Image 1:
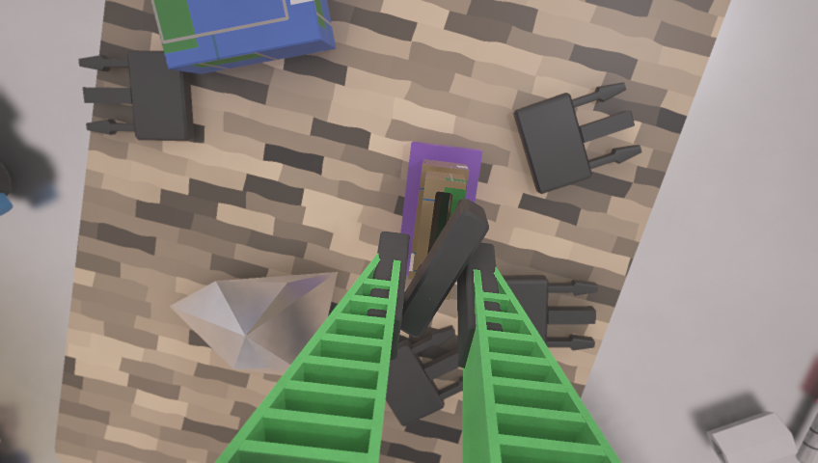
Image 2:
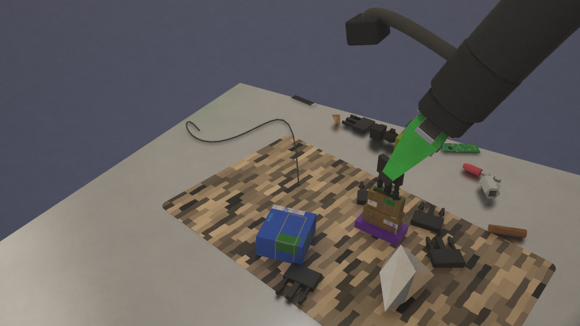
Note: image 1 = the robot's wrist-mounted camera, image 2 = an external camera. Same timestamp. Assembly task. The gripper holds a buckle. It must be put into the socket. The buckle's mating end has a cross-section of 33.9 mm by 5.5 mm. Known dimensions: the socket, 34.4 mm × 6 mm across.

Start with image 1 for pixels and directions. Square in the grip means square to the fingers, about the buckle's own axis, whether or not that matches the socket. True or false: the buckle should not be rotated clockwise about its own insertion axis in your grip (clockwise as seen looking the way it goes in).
True
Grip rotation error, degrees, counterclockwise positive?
-23°
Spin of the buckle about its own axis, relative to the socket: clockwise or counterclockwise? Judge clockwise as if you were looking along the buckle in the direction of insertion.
clockwise
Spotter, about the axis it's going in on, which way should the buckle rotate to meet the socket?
Counterclockwise
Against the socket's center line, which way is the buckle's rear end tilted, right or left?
left
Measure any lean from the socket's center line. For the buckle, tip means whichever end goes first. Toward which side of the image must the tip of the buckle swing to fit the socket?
Left
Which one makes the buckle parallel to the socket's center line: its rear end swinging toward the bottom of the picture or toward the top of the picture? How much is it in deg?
1° down
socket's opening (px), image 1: (437, 240)
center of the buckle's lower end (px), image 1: (444, 239)
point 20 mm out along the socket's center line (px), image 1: (438, 255)
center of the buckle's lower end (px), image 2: (387, 192)
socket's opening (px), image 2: (386, 194)
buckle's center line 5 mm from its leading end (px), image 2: (387, 189)
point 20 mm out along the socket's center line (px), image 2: (389, 180)
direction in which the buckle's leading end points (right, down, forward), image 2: [0.01, 0.81, 0.59]
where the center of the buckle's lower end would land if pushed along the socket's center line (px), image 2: (387, 192)
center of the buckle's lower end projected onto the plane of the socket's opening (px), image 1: (444, 239)
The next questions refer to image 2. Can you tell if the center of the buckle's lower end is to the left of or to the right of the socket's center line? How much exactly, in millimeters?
0.0 mm
